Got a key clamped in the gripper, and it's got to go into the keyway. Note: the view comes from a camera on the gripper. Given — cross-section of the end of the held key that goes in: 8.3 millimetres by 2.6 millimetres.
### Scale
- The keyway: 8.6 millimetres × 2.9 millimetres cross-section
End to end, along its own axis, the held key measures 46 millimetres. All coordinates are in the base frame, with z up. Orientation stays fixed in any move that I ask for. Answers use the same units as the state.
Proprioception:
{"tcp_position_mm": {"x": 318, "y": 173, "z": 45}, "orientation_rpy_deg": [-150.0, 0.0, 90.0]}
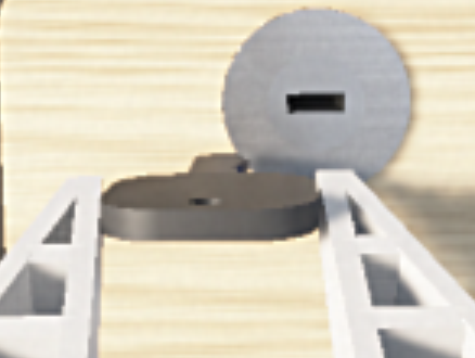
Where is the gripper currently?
{"x": 318, "y": 173, "z": 45}

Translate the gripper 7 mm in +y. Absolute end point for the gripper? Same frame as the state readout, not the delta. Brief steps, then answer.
Now at {"x": 318, "y": 173, "z": 45}
Move by {"x": 0, "y": 7, "z": 0}
x: 318 + 0 = 318
y: 173 + 7 = 180
z: 45 + 0 = 45
=> {"x": 318, "y": 180, "z": 45}
